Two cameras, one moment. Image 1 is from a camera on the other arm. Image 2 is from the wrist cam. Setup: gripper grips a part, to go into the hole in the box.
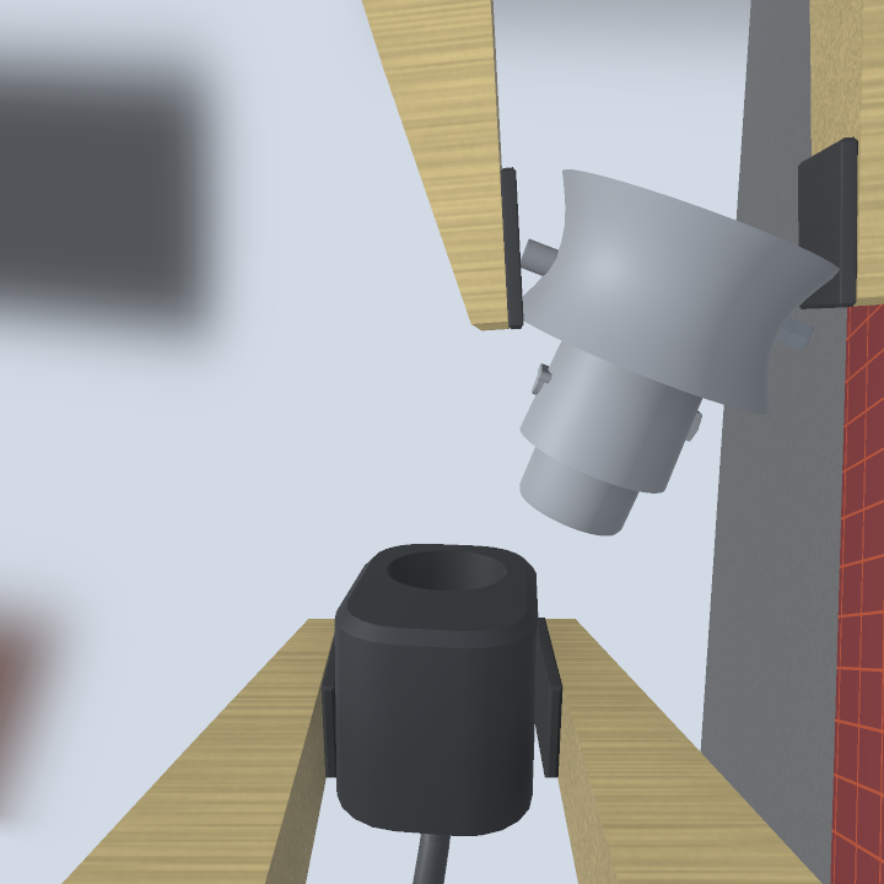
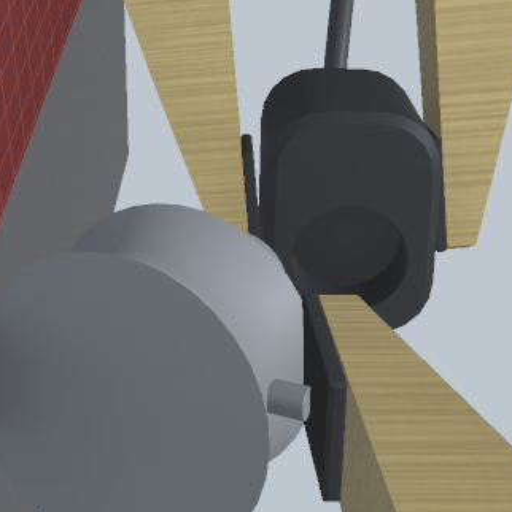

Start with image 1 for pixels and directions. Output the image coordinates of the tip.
[568, 509]
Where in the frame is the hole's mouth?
[446, 569]
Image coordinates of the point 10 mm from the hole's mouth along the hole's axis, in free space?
[447, 496]
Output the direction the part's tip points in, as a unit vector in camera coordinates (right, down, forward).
[-0.34, 0.90, 0.27]
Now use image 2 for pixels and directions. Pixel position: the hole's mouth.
[349, 258]
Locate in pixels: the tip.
[238, 279]
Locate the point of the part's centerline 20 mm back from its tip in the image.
[180, 338]
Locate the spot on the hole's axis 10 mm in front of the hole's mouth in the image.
[358, 292]
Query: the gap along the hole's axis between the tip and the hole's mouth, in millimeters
9
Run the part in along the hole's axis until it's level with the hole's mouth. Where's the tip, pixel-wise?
[237, 249]
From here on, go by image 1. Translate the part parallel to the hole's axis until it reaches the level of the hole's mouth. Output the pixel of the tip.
[566, 576]
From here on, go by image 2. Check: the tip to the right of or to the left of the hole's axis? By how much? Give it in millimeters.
16 mm left
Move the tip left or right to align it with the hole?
Right
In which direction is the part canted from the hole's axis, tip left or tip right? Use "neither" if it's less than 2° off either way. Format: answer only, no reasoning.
Right
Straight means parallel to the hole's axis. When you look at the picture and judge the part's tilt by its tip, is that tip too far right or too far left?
The tip is too far right.
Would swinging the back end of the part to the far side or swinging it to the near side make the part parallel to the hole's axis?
Far side
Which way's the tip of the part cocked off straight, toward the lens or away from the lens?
Away
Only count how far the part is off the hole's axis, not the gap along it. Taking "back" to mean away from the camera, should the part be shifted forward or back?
back
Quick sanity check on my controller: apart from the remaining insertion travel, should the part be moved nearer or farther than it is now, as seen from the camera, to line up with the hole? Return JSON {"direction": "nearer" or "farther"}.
{"direction": "farther"}
